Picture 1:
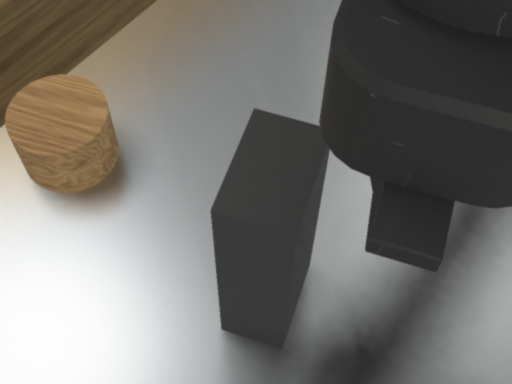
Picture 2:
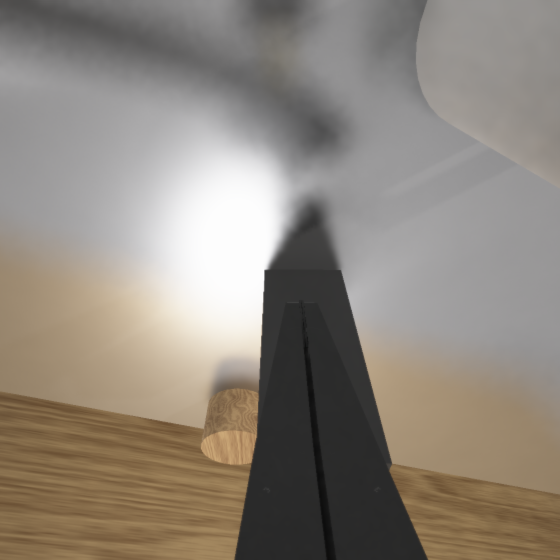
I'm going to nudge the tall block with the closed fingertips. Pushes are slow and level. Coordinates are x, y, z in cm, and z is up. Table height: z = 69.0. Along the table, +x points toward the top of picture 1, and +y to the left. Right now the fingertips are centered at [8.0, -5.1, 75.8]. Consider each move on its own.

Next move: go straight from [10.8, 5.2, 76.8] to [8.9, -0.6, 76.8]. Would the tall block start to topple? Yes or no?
Yes

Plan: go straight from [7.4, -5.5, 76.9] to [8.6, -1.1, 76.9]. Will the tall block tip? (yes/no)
yes

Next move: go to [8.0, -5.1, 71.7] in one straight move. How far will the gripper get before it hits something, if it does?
All the way
